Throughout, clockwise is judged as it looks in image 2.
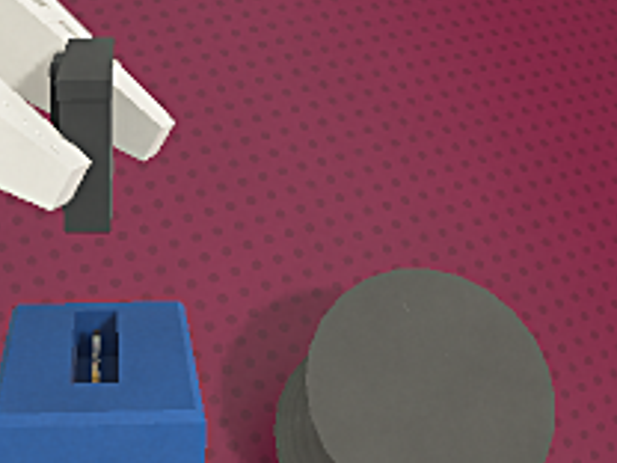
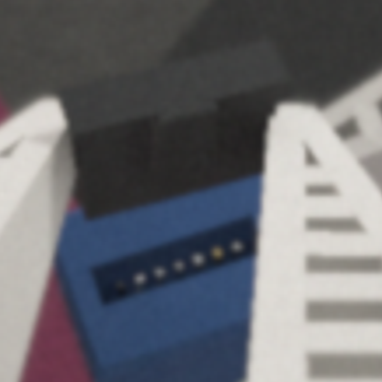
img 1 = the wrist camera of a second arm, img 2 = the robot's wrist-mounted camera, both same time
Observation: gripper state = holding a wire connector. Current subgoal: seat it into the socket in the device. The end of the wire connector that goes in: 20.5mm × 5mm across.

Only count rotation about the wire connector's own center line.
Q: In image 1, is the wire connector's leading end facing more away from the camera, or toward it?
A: Away
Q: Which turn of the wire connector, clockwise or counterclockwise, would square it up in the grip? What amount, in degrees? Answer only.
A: Clockwise, 23°
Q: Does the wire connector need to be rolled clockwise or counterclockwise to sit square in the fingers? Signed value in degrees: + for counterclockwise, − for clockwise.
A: -23
